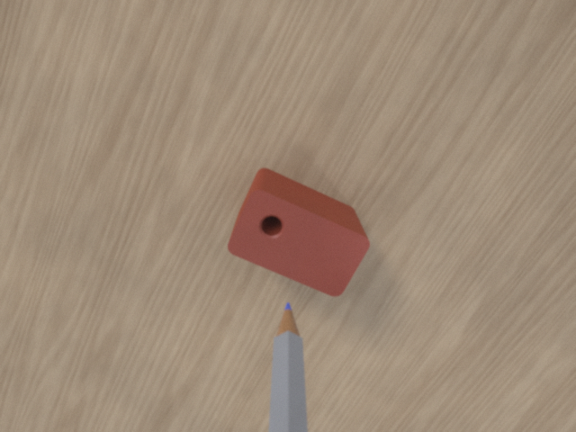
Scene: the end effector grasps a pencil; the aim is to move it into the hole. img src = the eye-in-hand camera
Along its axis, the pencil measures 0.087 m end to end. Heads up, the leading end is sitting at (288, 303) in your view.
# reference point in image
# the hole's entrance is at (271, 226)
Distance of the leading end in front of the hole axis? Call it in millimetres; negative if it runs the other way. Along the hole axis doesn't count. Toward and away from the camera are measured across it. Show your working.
Leading end at (288, 303), hole at (271, 226)
Gap along the axis ≈ 71.4 mm
Pushed straight in, it lands at (288, 226)
Its miss has a component of 1.5 px toward the viewer
Scale that way ≈ 1.93 px/mm
Offset = 1.5 / 1.93 = 0.8 mm
Final answer: 0.8
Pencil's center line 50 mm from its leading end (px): (288, 427)
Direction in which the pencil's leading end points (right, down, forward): [0.00, -0.33, 0.94]
